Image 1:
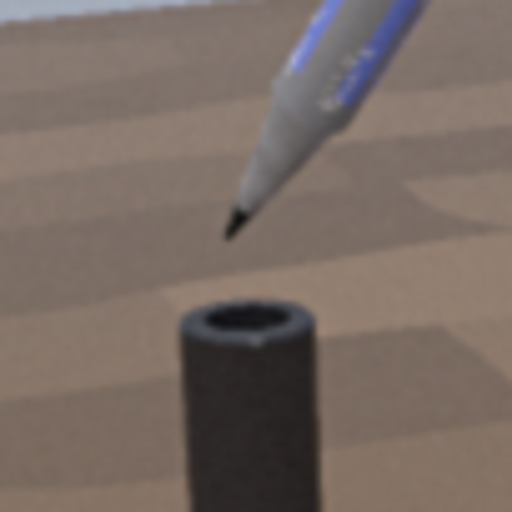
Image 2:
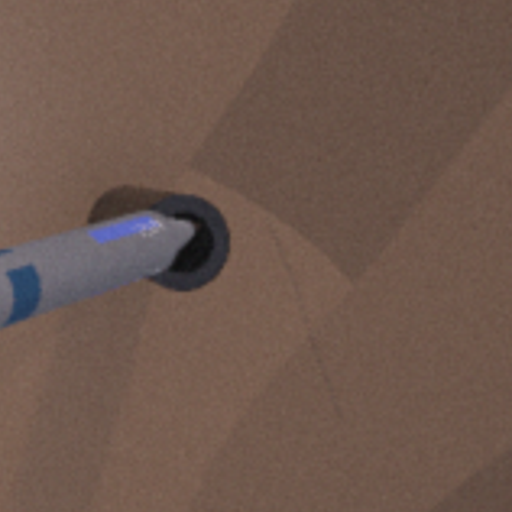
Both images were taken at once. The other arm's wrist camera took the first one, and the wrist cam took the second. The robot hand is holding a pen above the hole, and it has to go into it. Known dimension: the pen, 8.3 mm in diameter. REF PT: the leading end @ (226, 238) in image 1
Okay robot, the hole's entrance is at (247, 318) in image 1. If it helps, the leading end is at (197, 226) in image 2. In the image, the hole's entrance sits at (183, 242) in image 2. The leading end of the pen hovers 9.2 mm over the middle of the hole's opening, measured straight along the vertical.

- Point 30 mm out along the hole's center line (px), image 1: (233, 24)
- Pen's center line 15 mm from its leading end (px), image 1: (299, 123)
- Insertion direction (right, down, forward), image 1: [0.03, 0.91, 0.40]
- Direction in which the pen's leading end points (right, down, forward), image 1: [-0.49, 0.66, 0.57]
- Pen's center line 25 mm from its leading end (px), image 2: (123, 250)
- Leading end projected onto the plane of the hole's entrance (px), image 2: (184, 223)
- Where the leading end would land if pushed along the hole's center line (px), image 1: (230, 325)
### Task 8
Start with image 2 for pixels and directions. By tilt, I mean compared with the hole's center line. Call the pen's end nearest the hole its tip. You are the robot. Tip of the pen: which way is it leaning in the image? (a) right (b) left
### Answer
a
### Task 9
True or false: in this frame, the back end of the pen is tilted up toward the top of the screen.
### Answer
False
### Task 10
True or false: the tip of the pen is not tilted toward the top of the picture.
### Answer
False
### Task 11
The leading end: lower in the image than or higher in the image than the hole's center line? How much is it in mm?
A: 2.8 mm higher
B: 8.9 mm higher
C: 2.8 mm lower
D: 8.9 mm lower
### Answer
A
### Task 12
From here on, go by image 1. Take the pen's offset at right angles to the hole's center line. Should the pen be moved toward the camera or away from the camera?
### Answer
away from the camera
